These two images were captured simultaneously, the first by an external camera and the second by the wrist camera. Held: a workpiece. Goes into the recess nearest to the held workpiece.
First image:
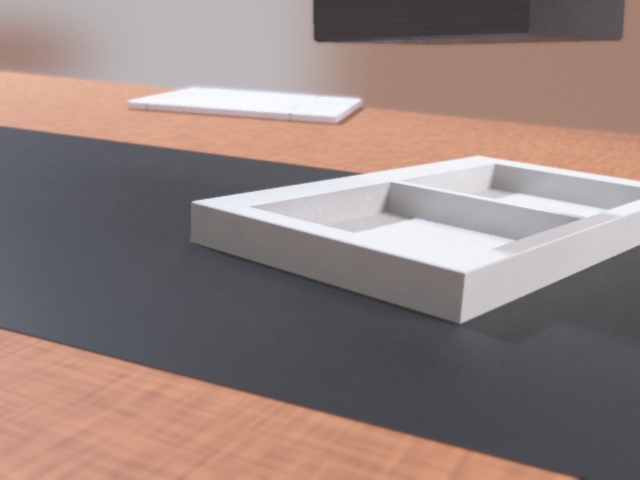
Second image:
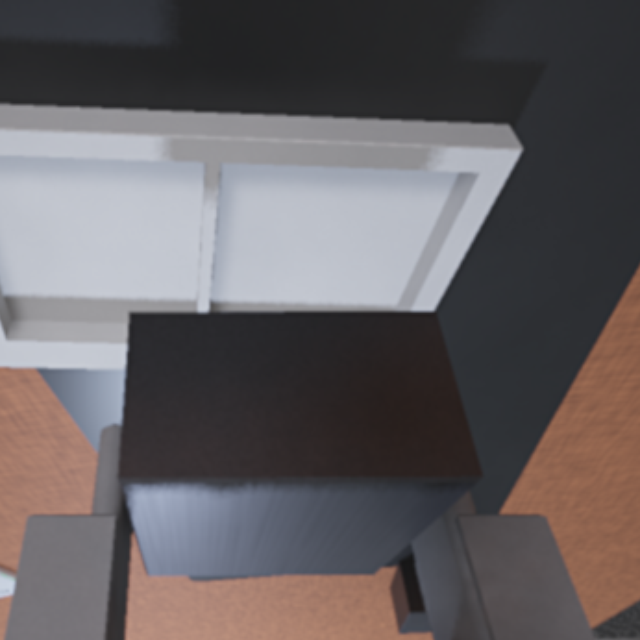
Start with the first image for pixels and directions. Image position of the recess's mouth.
(418, 212)

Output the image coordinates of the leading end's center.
(471, 41)

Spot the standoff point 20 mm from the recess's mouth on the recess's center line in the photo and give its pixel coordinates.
(424, 135)

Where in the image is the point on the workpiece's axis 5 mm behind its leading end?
(471, 22)

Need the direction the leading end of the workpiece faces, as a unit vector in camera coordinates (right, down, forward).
[0.01, 0.98, 0.21]

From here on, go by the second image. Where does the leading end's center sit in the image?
(264, 393)

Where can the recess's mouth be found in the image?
(320, 273)

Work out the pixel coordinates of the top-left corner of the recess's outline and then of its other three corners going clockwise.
(220, 163), (480, 172), (390, 350), (205, 346)

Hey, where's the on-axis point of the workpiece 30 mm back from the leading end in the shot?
(274, 510)

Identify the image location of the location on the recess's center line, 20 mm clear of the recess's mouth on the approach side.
(329, 324)

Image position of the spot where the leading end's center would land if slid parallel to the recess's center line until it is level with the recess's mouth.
(253, 272)

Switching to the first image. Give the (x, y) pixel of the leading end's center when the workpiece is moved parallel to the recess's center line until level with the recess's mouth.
(455, 203)

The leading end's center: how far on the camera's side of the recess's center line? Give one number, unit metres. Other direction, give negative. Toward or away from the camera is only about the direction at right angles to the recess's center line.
-0.0165

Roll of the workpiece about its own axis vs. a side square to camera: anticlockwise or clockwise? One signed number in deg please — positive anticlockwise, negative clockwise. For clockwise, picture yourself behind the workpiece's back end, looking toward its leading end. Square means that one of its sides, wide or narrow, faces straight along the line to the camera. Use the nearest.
-28

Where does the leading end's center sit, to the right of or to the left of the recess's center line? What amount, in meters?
Right, 0.0097 m

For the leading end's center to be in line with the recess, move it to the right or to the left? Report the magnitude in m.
Left, 0.0097 m

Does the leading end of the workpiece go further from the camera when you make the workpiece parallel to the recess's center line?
Yes

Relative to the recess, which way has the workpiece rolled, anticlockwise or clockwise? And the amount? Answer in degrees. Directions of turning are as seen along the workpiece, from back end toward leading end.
Anticlockwise, 2°

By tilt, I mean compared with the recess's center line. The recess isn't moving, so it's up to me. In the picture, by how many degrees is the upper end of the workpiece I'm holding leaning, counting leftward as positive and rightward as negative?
4°

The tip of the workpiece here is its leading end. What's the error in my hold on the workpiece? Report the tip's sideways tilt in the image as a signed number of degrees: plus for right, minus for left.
4°
